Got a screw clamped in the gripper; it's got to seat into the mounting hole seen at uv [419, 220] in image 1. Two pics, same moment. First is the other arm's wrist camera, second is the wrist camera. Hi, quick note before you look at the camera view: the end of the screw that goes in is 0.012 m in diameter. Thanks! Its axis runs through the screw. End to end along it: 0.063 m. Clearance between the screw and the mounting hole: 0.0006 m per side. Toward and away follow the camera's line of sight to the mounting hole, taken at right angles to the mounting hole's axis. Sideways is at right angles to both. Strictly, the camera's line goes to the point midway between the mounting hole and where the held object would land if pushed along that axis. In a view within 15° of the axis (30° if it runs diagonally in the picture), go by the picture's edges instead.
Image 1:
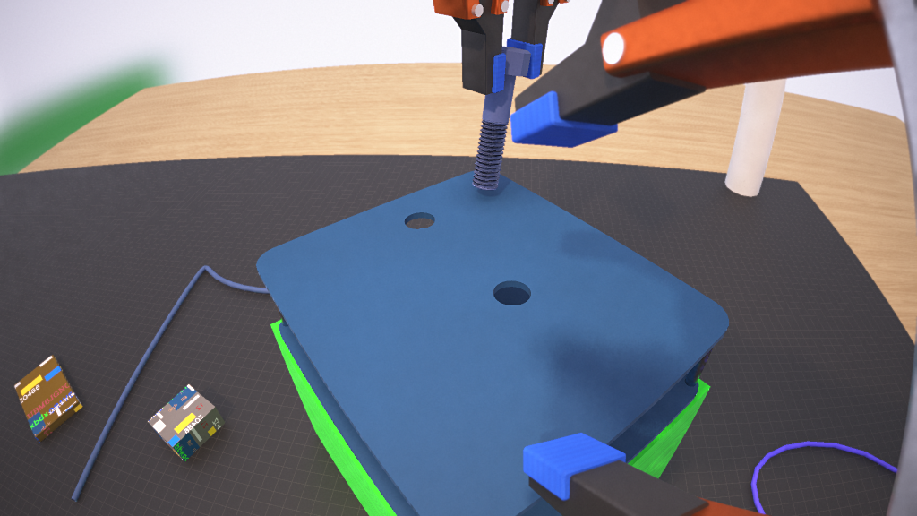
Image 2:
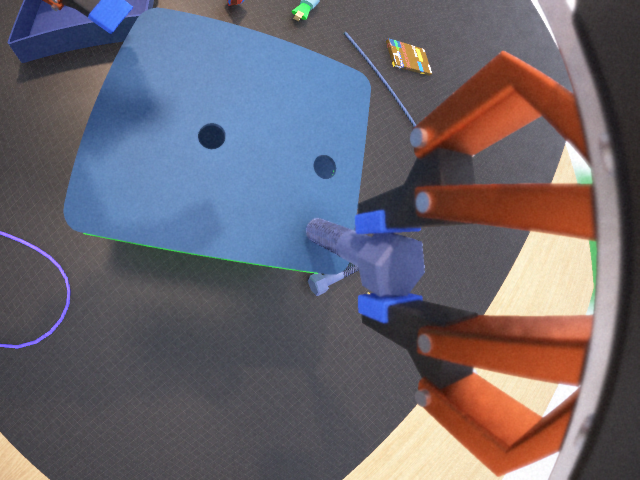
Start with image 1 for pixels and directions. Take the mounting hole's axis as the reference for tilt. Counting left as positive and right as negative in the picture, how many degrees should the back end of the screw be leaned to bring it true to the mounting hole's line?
9°
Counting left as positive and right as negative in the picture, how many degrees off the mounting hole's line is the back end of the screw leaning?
-9°
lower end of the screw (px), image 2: [316, 230]
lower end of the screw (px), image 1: [484, 186]
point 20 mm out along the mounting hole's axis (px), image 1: [416, 178]
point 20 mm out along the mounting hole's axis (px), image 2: [344, 156]
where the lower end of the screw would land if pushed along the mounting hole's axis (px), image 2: [312, 230]
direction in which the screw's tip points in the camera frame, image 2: [-0.43, -0.22, 0.88]
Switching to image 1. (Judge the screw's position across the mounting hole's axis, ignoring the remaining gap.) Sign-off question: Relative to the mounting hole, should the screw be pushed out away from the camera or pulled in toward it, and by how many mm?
In toward the camera, 17.8 mm
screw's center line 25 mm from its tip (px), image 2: [342, 241]
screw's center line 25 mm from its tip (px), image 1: [493, 132]
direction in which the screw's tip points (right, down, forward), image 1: [-0.13, 0.88, 0.45]
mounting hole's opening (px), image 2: [325, 166]
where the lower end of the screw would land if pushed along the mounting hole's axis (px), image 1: [484, 196]
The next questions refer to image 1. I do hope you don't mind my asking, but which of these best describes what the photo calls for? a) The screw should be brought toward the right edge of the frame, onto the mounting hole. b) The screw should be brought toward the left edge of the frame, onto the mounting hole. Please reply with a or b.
b
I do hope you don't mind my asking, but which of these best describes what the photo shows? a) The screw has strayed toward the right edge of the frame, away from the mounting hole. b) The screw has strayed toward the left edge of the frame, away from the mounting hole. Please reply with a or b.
a
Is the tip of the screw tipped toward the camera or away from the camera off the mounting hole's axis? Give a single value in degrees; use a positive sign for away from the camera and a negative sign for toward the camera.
-10
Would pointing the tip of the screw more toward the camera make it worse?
Yes
